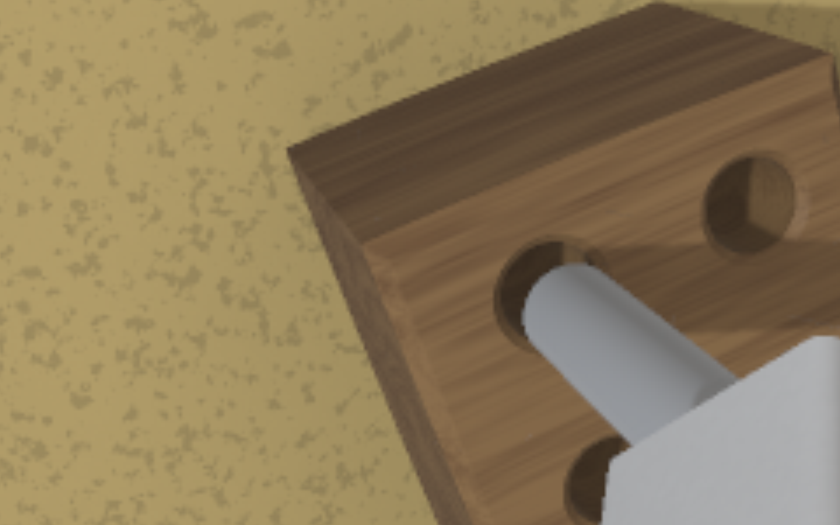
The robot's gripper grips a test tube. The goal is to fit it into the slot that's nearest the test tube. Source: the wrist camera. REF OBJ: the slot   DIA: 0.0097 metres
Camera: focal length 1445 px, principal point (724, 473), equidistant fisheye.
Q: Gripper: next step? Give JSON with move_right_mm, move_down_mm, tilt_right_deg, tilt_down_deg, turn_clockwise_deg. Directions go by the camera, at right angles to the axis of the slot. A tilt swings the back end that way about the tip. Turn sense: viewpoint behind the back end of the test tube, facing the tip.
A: {"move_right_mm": 0.1, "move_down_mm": -0.1, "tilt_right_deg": 0, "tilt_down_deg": 0, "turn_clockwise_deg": 0}
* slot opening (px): (554, 295)
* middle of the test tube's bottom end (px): (567, 308)
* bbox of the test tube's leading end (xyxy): [524, 265, 609, 351]
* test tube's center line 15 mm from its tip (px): (631, 365)
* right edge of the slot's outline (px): (603, 287)
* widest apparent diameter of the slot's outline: 106 px
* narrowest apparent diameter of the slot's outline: 94 px
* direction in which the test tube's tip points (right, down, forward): [-0.43, -0.40, 0.81]
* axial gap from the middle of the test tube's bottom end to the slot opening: 4 mm
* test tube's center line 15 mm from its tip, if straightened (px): (631, 365)
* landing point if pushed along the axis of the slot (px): (553, 296)
